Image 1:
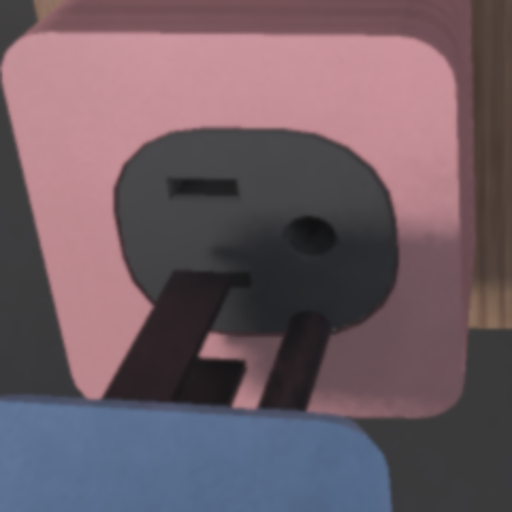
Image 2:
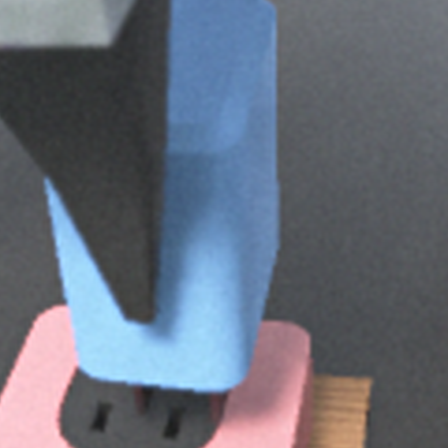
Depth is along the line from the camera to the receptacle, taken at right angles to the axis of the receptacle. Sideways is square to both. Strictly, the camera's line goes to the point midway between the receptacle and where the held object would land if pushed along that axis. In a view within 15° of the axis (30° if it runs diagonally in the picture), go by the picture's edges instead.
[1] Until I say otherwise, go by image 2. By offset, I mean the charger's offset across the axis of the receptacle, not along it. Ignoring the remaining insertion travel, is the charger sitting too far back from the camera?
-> No.
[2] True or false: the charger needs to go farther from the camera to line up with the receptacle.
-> True
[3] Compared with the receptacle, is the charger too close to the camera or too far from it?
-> Too close
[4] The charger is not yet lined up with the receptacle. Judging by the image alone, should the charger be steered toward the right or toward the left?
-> Toward the left
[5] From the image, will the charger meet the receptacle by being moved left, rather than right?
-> Yes
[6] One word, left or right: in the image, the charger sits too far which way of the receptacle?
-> right
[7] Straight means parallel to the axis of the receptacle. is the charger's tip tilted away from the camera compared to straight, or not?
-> yes
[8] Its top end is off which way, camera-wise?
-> Toward the camera.
